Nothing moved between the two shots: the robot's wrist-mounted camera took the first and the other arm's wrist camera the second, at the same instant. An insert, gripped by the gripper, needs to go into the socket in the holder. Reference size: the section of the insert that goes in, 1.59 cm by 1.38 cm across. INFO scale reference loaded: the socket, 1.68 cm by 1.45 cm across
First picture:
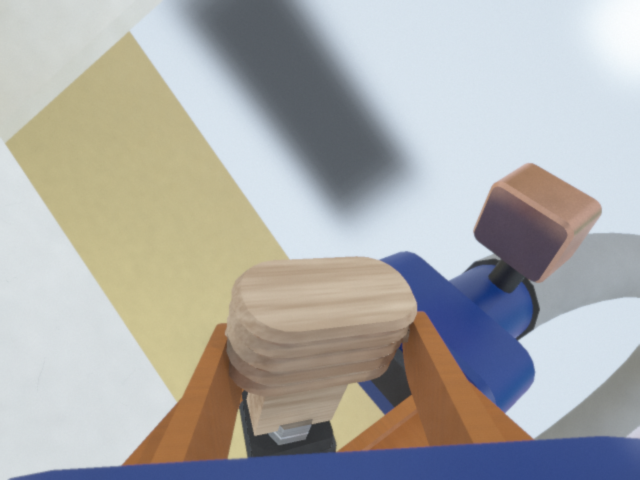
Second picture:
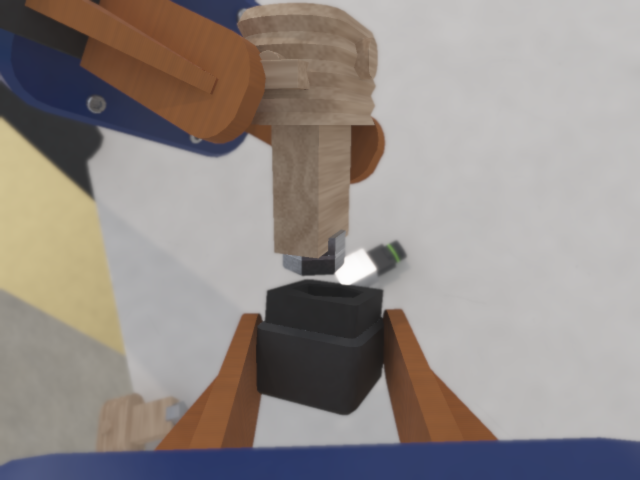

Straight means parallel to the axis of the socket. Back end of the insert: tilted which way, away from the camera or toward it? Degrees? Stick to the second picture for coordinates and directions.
Toward the camera, 11°
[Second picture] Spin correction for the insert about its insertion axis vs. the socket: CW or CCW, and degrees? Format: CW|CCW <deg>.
CW 2
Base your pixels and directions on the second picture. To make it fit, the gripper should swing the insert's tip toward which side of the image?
Left
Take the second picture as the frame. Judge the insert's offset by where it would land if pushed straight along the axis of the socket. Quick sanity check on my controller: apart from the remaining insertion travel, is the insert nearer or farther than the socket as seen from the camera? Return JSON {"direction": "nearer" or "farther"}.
{"direction": "farther"}
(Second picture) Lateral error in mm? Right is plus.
-4 mm
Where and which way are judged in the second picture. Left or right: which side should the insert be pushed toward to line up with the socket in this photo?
right
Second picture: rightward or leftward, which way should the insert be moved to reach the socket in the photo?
rightward
